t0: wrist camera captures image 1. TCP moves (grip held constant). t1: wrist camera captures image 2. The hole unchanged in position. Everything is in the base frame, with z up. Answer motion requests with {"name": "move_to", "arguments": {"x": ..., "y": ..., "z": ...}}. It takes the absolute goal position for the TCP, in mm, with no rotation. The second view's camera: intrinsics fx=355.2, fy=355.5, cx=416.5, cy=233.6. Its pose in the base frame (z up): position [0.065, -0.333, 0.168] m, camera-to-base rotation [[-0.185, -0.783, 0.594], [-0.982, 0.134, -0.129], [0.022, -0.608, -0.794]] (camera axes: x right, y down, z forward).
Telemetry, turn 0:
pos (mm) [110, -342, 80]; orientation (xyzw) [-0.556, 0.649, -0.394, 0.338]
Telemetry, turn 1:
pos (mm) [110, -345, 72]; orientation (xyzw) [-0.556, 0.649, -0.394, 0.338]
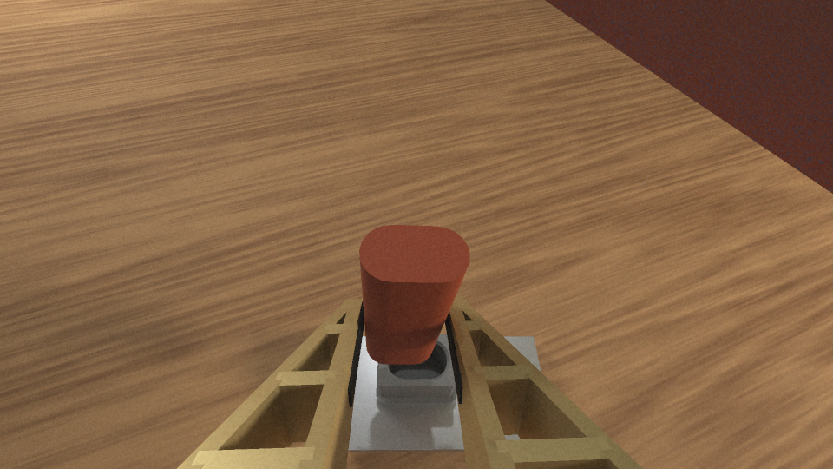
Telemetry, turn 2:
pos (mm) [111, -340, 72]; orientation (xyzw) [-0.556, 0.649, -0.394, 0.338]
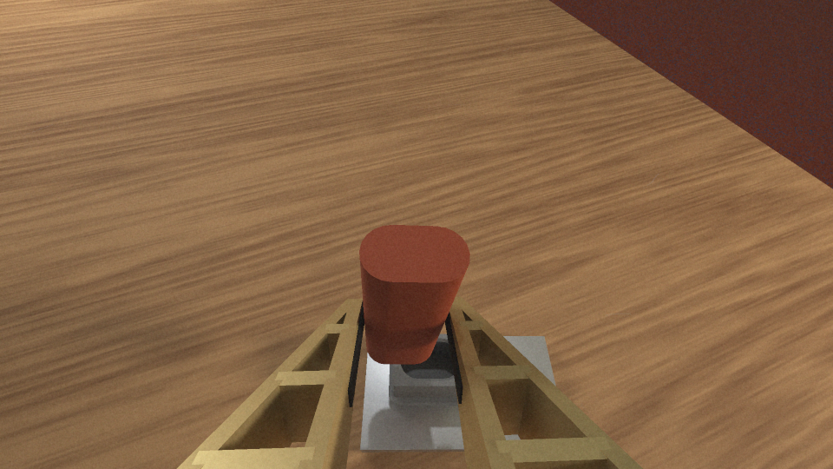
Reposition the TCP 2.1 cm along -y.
{"name": "move_to", "arguments": {"x": 111, "y": -361, "z": 72}}

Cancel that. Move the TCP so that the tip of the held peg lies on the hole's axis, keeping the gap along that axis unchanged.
{"name": "move_to", "arguments": {"x": 110, "y": -351, "z": 72}}
